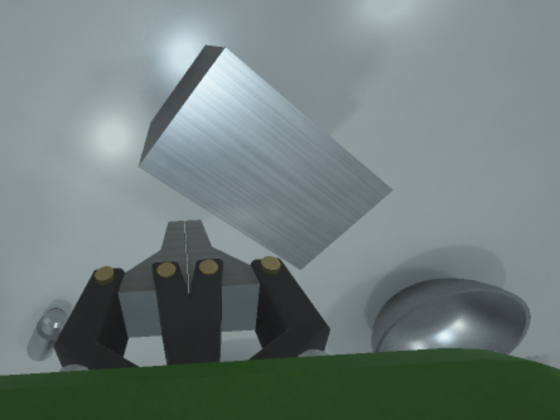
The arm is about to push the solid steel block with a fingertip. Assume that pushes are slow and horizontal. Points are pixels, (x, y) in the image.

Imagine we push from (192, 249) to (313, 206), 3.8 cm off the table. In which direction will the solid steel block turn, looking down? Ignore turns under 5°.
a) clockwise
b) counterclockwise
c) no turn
b
